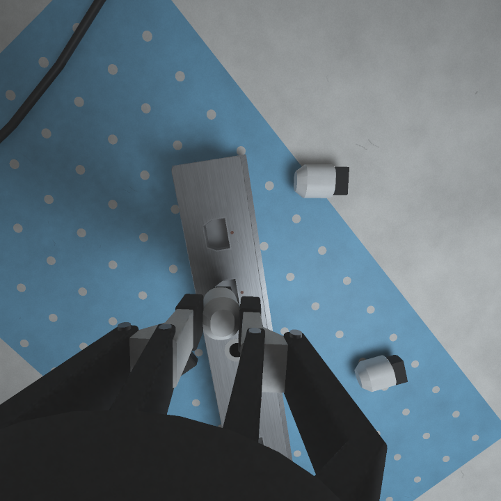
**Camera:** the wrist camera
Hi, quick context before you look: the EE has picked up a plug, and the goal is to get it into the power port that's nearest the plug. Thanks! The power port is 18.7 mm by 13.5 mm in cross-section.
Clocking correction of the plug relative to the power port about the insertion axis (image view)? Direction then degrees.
CCW 11 deg

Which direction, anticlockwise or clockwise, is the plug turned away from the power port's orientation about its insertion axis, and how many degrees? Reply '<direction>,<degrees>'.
clockwise,11

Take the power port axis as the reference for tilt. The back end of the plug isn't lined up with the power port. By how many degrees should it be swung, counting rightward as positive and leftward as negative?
-7°

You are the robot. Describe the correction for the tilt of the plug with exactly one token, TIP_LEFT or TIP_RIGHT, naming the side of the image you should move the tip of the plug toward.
TIP_RIGHT

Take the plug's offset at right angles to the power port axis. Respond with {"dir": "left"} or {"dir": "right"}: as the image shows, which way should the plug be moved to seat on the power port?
{"dir": "right"}

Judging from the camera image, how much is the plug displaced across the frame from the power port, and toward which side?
4.3 mm toward the left

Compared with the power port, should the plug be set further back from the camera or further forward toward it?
Further forward

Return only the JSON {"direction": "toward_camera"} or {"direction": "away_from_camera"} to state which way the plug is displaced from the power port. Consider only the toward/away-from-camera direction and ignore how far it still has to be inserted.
{"direction": "away_from_camera"}

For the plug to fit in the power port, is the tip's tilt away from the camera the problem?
Yes

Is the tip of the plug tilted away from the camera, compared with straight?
Yes

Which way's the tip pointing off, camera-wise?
Away from the camera.
